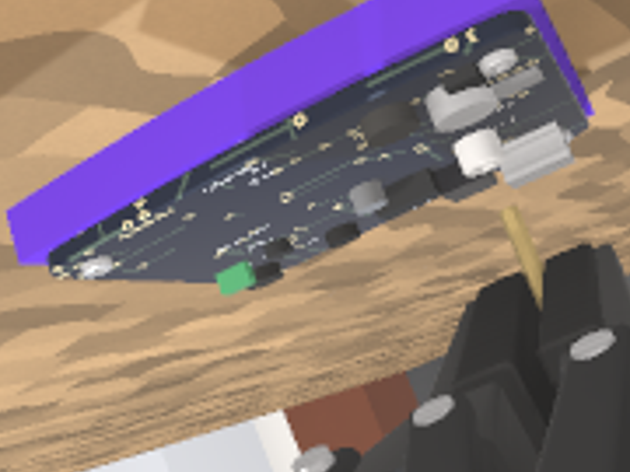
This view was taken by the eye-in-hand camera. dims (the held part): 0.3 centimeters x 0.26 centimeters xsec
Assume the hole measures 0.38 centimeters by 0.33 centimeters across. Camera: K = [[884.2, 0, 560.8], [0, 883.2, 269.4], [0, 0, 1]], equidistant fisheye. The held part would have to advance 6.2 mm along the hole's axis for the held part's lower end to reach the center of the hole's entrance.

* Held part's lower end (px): [507, 208]
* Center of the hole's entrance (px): [486, 167]
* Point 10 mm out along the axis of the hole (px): [513, 231]
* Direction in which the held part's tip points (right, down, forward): [-0.39, -0.91, 0.11]
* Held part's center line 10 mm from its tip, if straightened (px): [534, 272]
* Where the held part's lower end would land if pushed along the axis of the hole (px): [491, 170]

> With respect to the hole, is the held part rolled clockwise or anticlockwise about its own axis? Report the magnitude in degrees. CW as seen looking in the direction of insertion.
Unclear from this view: somewhere between 29 degrees clockwise and 49 degrees anticlockwise. A closer look or another angle would help.

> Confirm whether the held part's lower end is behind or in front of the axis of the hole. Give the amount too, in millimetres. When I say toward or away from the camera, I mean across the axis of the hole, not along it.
Can't tell exactly from this view: somewhere between 5.0 mm in front and 5.0 mm behind. I'd look again from closer, or from another side.

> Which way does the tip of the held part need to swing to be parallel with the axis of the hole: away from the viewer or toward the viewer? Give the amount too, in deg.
Unclear from this view: probably between 17 degrees toward and 23 degrees away. I'd look again from closer, or from another side.
